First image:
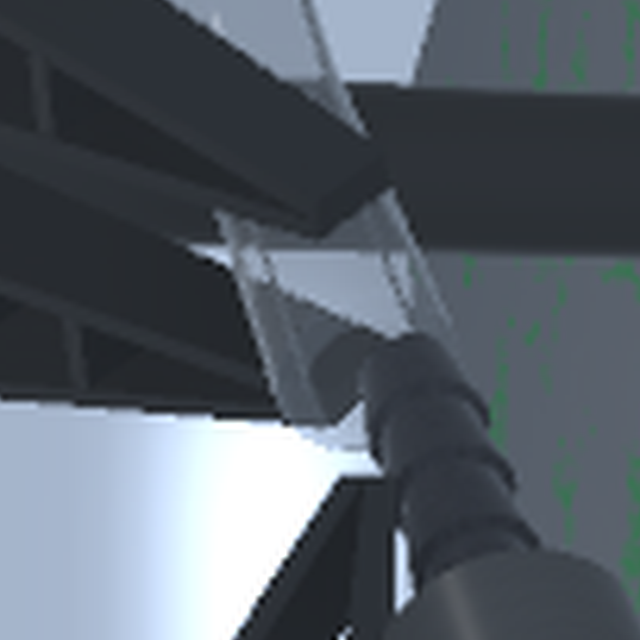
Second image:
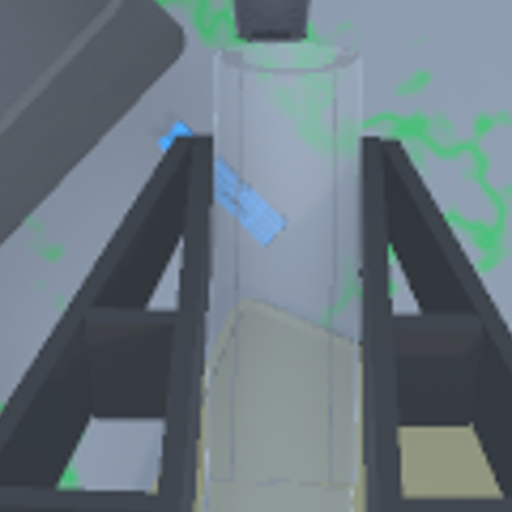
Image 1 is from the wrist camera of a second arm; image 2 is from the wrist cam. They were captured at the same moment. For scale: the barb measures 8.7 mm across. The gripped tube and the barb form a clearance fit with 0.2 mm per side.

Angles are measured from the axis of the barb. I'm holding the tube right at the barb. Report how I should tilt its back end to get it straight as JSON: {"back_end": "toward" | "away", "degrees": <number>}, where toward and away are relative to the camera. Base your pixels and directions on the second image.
{"back_end": "away", "degrees": 2}
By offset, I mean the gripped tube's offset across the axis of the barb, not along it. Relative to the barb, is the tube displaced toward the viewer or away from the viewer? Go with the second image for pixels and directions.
Toward the viewer
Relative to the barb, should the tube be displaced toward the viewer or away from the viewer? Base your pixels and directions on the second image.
Away from the viewer
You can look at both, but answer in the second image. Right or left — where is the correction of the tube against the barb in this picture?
Left
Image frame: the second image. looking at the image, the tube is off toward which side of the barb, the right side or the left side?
the right side
